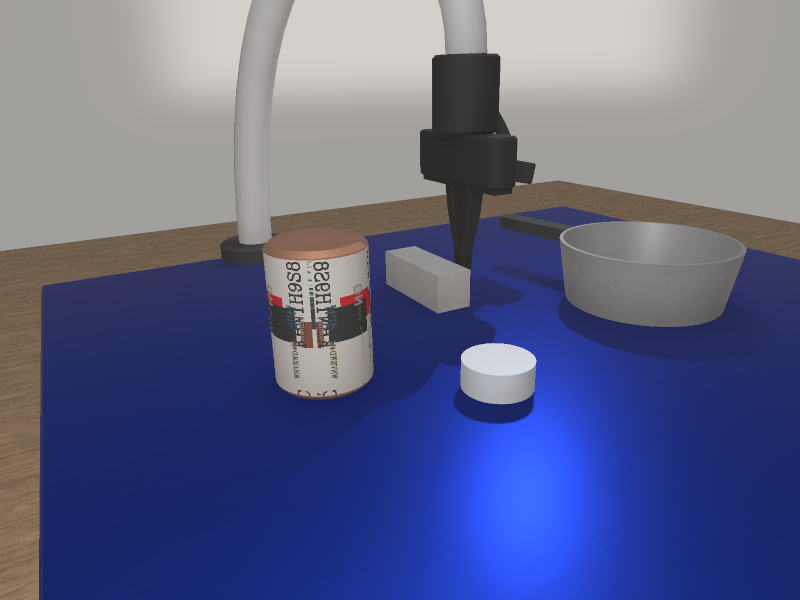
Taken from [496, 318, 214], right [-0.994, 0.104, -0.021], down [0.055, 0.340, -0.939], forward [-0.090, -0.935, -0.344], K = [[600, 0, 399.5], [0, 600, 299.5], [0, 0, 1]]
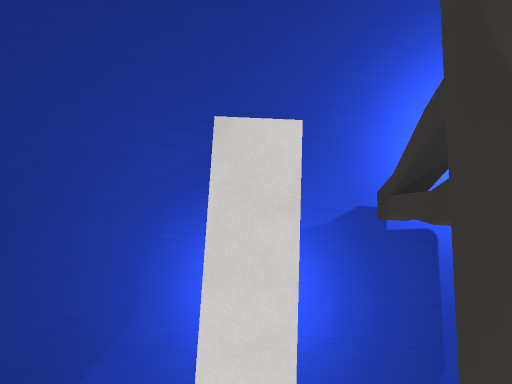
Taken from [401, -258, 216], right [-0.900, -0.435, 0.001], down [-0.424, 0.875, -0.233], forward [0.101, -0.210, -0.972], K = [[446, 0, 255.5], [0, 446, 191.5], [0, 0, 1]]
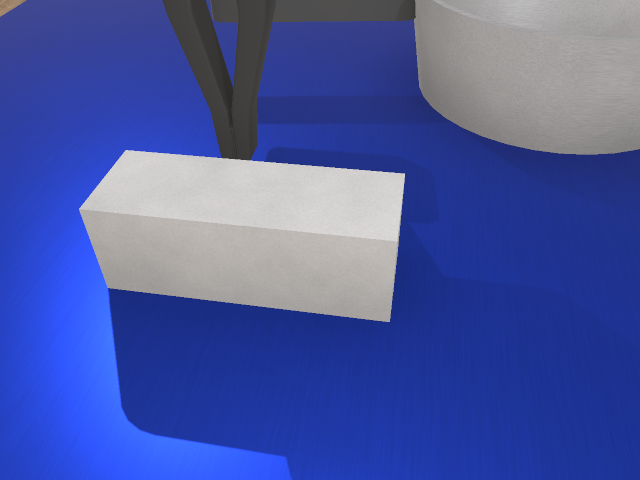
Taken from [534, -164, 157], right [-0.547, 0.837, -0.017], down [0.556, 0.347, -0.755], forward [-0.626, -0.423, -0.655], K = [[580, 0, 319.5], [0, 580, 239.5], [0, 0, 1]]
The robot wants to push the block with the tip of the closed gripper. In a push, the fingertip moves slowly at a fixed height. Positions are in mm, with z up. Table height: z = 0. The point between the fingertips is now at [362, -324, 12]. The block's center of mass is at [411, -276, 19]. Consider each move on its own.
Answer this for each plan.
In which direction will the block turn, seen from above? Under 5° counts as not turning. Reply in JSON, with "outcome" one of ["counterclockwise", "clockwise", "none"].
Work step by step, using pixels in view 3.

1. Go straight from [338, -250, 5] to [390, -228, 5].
Center of mass: [252, 232]
Path: [403, 188] to [393, 275]
Looking along the push, its line passes 53 mm left of the center of mass.
Pushing on the left turns it clockwise.
Answer: {"outcome": "clockwise"}

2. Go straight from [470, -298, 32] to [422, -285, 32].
Center of mass: [252, 232]
Path: [74, 281] to [211, 212]
Looking along the push, its line passes 6 mm left of the center of mass.
Pushing on the left turns it clockwise.
Answer: {"outcome": "clockwise"}

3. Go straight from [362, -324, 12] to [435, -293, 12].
Center of mass: [252, 232]
Path: [239, 151] to [178, 267]
Looking along the push, its line passes 24 mm right of the center of mass.
Pushing on the right turns it counterclockwise.
Answer: {"outcome": "counterclockwise"}
